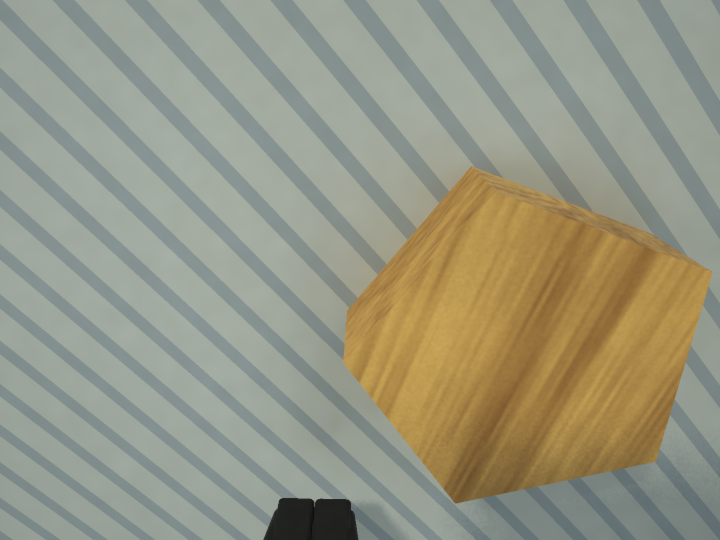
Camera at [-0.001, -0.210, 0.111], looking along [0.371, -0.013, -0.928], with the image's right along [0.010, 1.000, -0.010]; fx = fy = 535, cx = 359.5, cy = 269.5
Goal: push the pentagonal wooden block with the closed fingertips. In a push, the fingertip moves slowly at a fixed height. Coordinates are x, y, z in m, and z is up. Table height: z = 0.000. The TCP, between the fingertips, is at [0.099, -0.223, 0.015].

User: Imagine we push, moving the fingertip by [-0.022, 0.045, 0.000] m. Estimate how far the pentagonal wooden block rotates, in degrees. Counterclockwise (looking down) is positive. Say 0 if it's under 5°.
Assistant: 29
